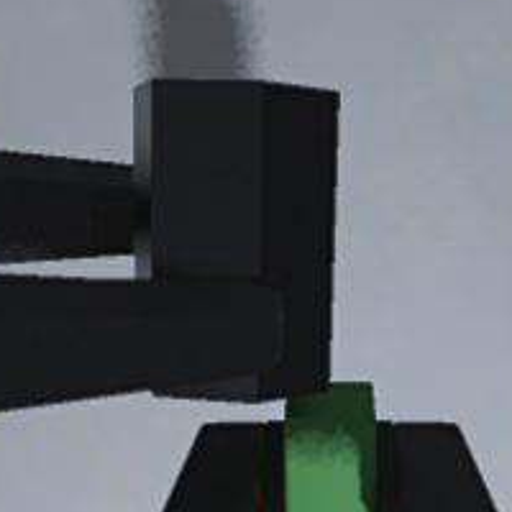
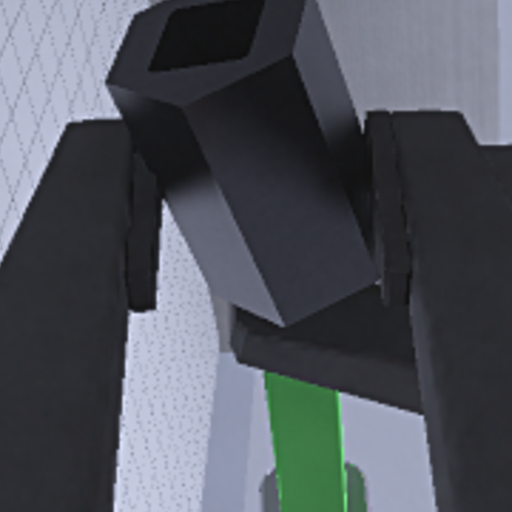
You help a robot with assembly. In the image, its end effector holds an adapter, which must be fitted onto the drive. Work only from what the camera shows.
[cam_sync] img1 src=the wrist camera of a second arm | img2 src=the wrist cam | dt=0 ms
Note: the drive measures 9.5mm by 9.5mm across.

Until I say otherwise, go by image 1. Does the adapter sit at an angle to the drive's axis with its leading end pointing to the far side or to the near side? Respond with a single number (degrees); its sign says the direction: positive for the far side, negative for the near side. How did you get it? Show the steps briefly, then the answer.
If it were straight, the adapter would be seen about 66° from end-on
It's seen about 80° from end-on
Its rear end leans 80 - 66 = 14° to the far side, so its leading end points to the near side
Answer: -14
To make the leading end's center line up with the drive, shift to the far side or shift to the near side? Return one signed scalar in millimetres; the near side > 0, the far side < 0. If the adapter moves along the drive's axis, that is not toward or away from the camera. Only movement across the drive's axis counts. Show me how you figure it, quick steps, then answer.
Image 1: leading end at (230, 385), drive at (329, 399)
Image 2: leading end at (302, 251), drive at (285, 201)
Let g be the gap along the axis, d the offset away from image 1's camera, and s the offset to the right in image 1
s ≈ -10.3 mm
In image 1 it looks 1.4 mm out along the axis: 0.91 g + 0.41 d + 0.02 s = 1.4
In image 2 it looks 1.2 mm across the axis (right is positive): -1.0 d - 0.02 s = 1.2
Solving: g = 2.2 mm, d = -1.0 mm
Answer: -1.0
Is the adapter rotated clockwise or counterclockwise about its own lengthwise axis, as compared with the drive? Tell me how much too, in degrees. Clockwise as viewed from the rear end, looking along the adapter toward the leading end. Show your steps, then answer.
Across its leading end, its midline runs from (140, 379) to (324, 392)
Matched to the drive, that would run from (135, 382) to (325, 388)
So it's rolled about 11° clockwise
Answer: Clockwise, 11 degrees
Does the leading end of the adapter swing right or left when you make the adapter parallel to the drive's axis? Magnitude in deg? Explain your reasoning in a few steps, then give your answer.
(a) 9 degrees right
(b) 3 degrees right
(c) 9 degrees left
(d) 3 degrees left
Leading end at (230, 385)
20 mm back along its center line: (233, 188)
If it were straight, that would be at (222, 194)
The difference has a component of 9.1 px right
At about 10.25 px/mm, that's 9.1 / 10.25 = 0.9 mm
Its rear end leans asin(0.9 / 20) = 3° that way, so its leading end points left
Answer: b
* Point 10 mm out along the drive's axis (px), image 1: (329, 310)
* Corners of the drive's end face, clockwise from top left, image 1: (286, 381), (373, 381), (376, 418), (283, 418)
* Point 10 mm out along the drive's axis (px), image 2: (279, 135)
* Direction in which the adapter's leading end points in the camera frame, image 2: [0.32, 0.74, 0.59]
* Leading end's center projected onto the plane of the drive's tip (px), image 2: (303, 266)
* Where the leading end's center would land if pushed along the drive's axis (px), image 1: (231, 405)
